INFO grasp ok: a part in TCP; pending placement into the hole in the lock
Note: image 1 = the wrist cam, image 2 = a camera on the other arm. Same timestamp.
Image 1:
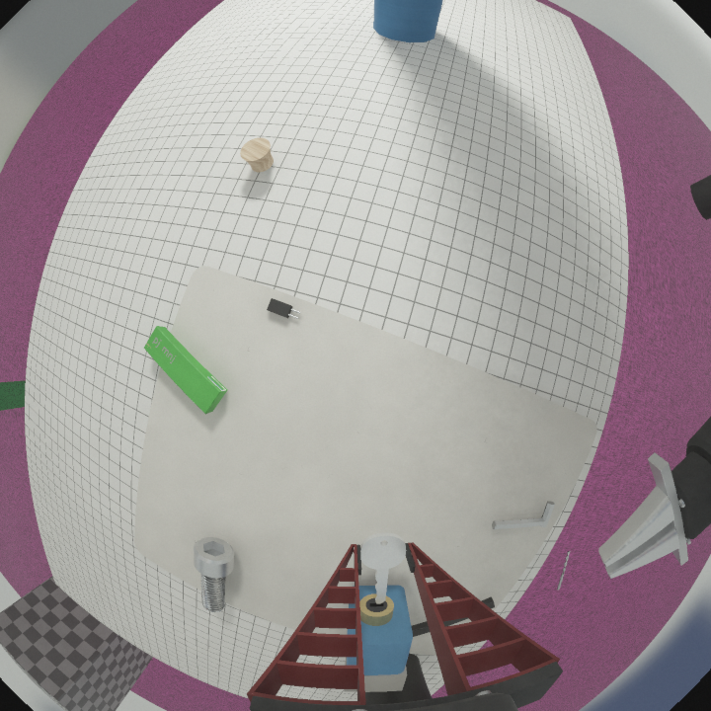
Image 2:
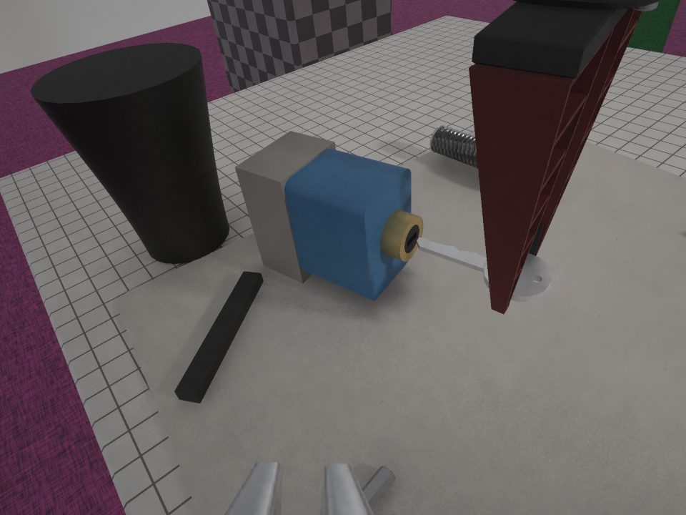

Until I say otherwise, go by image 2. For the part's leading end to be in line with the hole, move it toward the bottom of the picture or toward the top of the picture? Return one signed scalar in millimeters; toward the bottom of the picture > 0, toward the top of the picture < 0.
0.1
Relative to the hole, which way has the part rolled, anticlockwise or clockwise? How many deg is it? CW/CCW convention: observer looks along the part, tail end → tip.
2.0° anticlockwise
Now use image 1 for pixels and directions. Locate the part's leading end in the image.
(378, 602)
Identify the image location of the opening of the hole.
(376, 605)
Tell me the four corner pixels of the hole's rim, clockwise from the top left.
(369, 603), (383, 603), (383, 606), (369, 606)
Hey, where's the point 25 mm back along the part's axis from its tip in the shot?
(380, 576)
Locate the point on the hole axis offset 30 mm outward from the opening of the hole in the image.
(379, 574)
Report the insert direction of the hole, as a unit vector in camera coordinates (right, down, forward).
[-0.02, 1.00, 0.00]
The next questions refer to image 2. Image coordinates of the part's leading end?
(418, 240)
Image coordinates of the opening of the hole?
(412, 239)
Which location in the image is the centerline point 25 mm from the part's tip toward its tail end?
(469, 258)
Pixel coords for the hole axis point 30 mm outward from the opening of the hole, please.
(473, 260)
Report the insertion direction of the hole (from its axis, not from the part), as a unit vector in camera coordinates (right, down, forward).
[-0.81, -0.32, 0.49]
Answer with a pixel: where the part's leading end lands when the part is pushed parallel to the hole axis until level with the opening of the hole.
(411, 238)
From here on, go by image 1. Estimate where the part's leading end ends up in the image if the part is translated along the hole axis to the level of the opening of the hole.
(378, 606)
